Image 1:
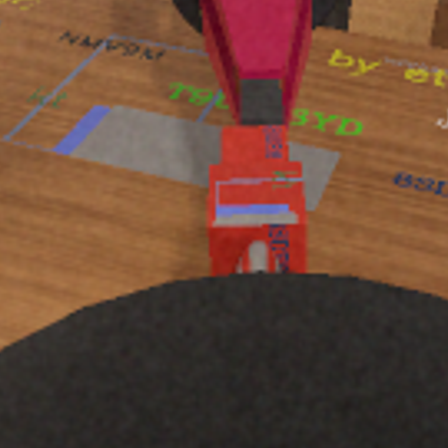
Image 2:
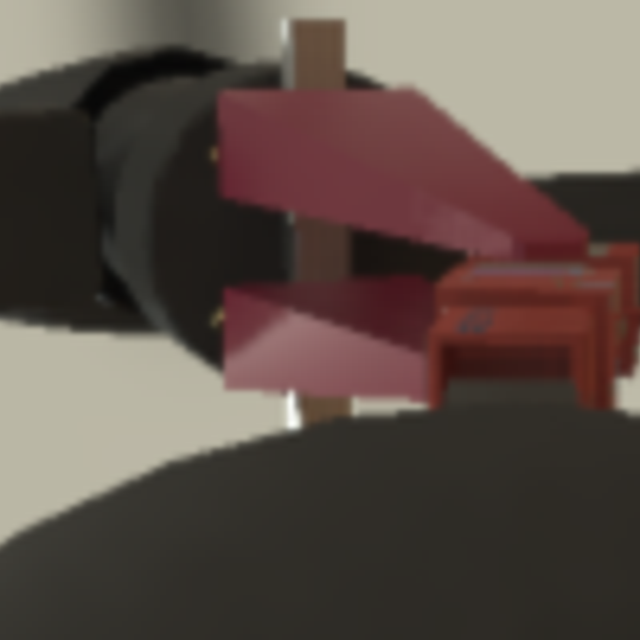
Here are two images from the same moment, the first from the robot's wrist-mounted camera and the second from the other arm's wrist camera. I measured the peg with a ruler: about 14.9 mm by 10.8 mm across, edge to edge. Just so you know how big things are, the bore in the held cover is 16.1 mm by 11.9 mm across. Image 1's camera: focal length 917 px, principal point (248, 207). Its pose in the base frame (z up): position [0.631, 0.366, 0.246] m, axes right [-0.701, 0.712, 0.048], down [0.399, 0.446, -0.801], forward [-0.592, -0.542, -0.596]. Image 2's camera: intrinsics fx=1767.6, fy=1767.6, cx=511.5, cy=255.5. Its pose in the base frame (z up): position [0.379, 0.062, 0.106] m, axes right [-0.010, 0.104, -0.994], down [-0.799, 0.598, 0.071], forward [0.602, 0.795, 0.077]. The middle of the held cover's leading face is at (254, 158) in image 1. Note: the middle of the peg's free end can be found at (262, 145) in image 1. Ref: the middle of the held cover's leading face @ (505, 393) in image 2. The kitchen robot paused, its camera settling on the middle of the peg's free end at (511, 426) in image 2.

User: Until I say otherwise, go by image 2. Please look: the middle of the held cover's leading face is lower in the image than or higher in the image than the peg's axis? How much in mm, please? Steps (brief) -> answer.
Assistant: Leading end at (505, 393), peg at (511, 426)
Gap along the axis ≈ 8.1 mm
Pushed straight on, it lands at (504, 408)
Its miss has a component of 18.1 px toward the top of the picture
Scale that way ≈ 8.41 px/mm
Offset = 18.1 / 8.41 = 2.2 mm
=> Higher, 2.2 mm
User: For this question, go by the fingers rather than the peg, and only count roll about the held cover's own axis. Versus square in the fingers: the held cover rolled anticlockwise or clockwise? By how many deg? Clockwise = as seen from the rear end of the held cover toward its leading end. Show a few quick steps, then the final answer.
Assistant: Across its leading end, its midline runs from (425, 391) to (585, 395)
Square in the fingers, that would run from (425, 391) to (585, 395)
So it's rolled about 0°
=> 0°
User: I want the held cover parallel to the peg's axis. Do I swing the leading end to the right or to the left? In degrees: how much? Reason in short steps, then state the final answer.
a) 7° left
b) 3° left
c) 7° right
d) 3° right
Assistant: Leading end at (505, 393)
50 mm back along its center line: (547, 322)
If it were straight, that would be at (506, 321)
The difference has a component of 40.8 px to the right
At about 6.73 px/mm, that's 40.8 / 6.73 = 6.1 mm
Its rear end leans asin(6.1 / 50) = 7° that way, so its leading end points to the left
=> c
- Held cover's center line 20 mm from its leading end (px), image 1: (256, 211)
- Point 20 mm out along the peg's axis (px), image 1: (265, 186)
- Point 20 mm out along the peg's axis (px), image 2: (511, 389)
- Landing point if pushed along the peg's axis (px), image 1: (254, 142)
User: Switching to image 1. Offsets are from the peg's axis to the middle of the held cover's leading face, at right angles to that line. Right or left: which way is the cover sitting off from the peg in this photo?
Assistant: left
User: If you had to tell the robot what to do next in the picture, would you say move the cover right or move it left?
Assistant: I'd say move it right.
